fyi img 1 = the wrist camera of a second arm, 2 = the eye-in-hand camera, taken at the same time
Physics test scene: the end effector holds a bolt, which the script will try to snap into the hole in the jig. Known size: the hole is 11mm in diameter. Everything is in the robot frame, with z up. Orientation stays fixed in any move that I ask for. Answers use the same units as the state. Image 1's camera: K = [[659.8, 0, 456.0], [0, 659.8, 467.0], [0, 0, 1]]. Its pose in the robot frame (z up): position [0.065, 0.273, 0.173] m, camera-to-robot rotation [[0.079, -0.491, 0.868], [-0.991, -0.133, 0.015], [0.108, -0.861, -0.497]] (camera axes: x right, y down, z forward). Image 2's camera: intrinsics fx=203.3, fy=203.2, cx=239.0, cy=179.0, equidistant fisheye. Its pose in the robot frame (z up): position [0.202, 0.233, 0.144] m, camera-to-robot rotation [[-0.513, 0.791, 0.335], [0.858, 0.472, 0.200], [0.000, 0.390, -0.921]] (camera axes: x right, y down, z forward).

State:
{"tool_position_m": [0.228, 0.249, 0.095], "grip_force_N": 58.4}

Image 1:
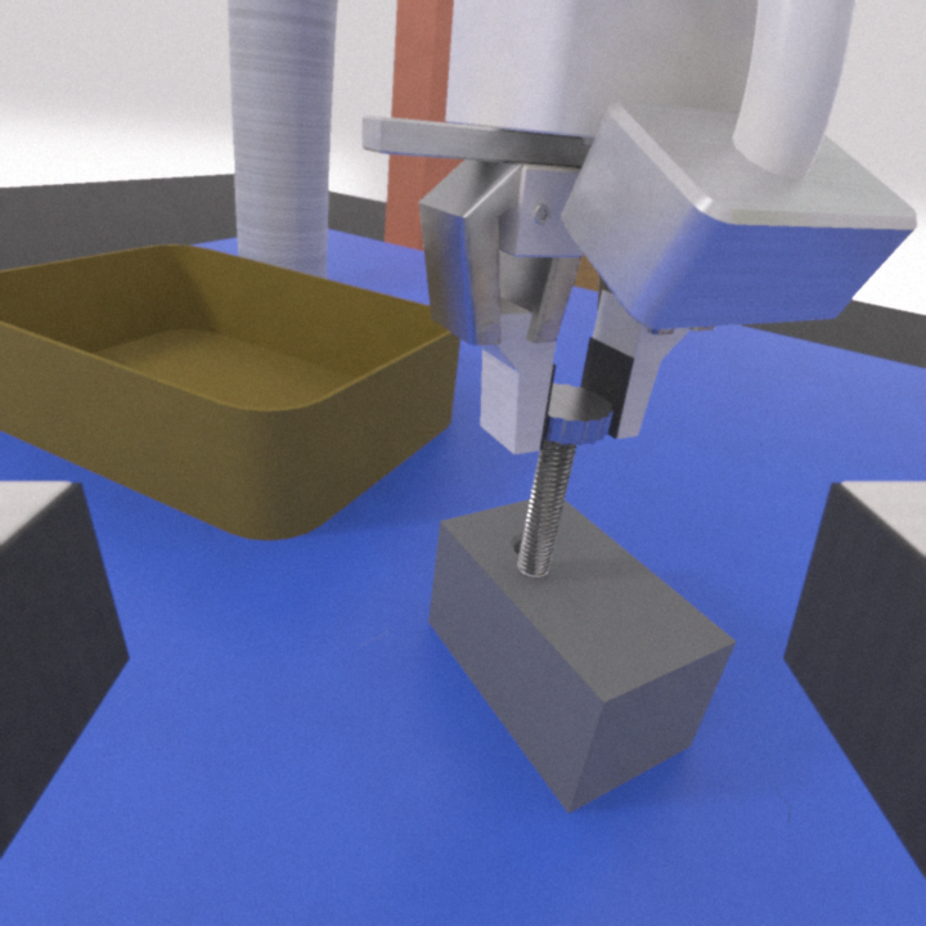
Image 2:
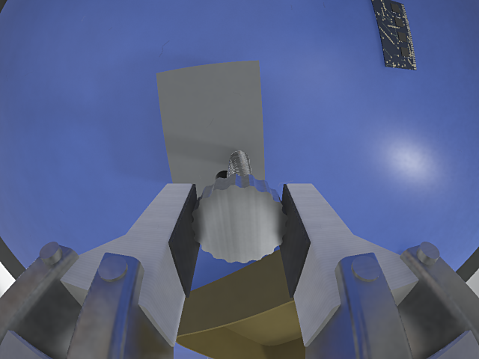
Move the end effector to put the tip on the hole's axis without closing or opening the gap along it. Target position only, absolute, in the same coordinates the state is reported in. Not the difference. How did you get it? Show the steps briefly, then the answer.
Now at [0.228, 0.249, 0.095]
Move by [0.015, 0.000, 0.000]
x: 0.228 + 0.015 = 0.243
y: 0.249 + 0.000 = 0.249
z: 0.095 + 0.000 = 0.095
Answer: [0.243, 0.249, 0.095]

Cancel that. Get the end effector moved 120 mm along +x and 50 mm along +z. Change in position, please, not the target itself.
[0.120, 0.000, 0.050]
